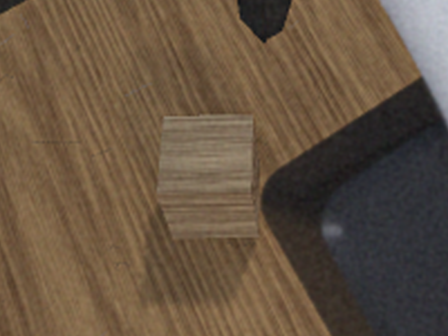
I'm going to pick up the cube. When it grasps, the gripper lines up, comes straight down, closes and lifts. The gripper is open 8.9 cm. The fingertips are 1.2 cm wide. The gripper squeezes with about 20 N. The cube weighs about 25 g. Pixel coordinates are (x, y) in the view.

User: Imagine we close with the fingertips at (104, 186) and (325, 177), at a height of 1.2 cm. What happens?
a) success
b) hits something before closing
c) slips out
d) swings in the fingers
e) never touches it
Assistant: a
